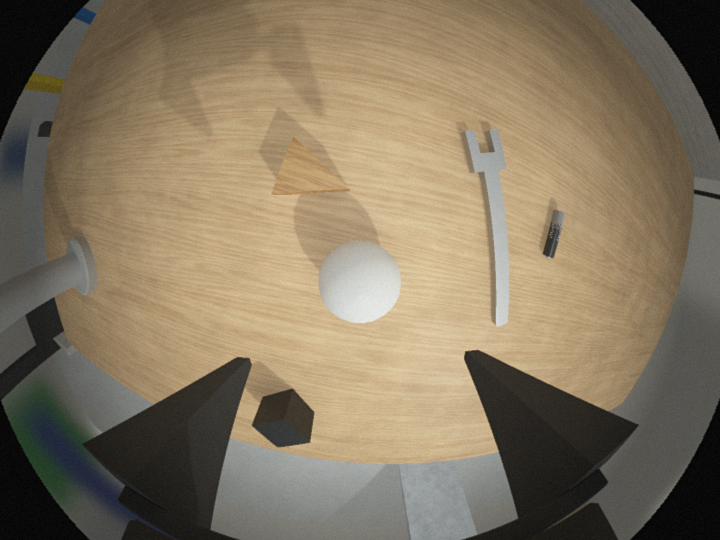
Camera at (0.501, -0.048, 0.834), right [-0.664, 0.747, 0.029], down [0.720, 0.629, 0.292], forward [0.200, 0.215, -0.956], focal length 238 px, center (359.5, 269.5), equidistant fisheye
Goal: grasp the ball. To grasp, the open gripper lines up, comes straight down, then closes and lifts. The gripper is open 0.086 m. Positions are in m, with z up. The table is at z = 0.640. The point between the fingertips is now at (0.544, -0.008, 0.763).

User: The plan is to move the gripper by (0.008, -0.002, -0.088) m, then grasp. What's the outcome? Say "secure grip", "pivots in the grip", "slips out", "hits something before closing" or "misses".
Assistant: secure grip

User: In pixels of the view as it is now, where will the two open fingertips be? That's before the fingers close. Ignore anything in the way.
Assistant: (287, 291) and (405, 288)

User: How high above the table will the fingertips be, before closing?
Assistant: 0.035 m

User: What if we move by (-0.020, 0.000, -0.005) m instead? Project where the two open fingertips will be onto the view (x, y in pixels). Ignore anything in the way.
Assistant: (278, 324) and (494, 314)

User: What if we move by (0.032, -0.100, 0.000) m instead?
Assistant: (95, 264) and (205, 254)

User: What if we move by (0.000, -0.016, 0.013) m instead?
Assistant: (204, 356) and (454, 356)

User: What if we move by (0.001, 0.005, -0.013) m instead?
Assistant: (269, 351) and (458, 343)
